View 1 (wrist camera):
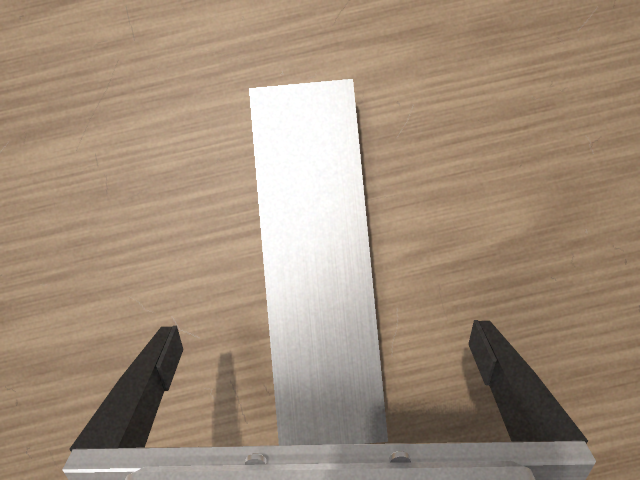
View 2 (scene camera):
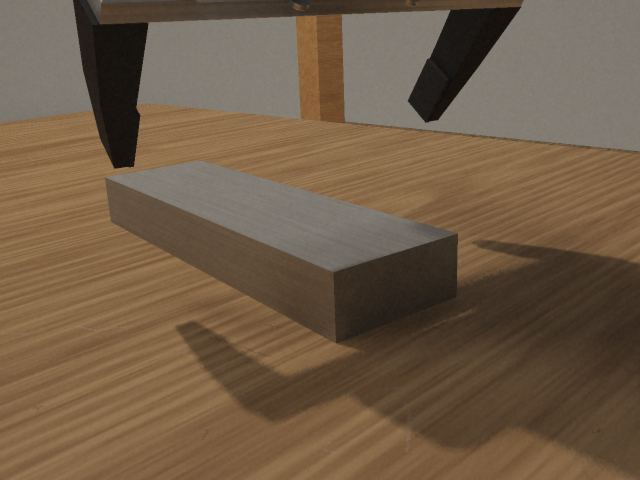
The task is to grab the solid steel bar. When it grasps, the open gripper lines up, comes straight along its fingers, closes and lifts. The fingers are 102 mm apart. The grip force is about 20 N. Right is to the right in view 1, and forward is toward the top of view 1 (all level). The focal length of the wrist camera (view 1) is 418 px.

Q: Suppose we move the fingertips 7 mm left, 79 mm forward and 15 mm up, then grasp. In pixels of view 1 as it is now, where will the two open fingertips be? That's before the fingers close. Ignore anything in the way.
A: [149, 101] and [461, 94]

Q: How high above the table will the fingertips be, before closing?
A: 61 mm

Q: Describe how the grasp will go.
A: The fingers miss it, and close on air.
